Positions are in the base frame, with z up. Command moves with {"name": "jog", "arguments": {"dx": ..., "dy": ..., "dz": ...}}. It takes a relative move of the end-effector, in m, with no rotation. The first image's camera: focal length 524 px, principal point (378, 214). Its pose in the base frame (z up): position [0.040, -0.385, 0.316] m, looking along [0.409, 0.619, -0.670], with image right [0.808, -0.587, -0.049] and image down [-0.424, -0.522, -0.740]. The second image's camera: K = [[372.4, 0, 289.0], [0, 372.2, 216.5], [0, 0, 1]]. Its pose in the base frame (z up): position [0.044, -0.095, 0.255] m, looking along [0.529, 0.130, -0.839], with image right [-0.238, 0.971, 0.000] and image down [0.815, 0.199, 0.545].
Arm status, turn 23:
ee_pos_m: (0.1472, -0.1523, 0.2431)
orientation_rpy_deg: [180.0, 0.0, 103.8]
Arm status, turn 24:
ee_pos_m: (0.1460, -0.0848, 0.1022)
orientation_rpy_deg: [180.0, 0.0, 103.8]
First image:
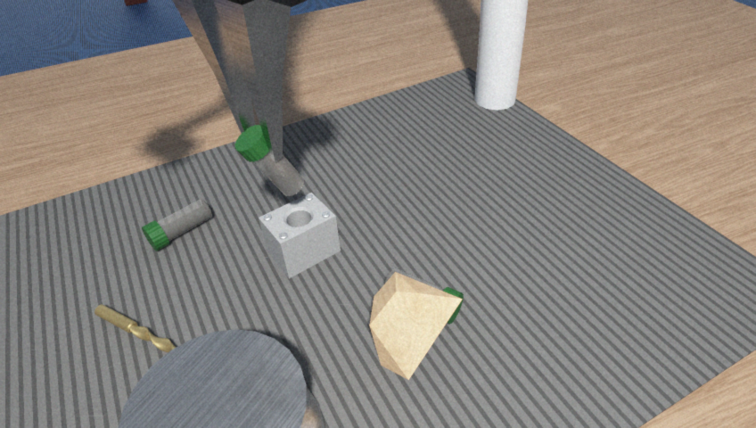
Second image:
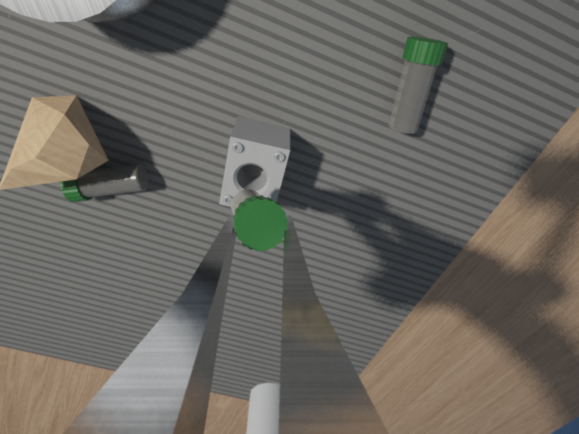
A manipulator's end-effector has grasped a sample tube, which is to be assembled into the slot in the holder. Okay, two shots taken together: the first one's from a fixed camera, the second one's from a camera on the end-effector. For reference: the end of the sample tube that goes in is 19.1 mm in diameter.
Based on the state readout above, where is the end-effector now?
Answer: (0.1460, -0.0848, 0.1022)

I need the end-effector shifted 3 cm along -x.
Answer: {"name": "jog", "arguments": {"dx": -0.0300, "dy": 0.0000, "dz": 0.0000}}
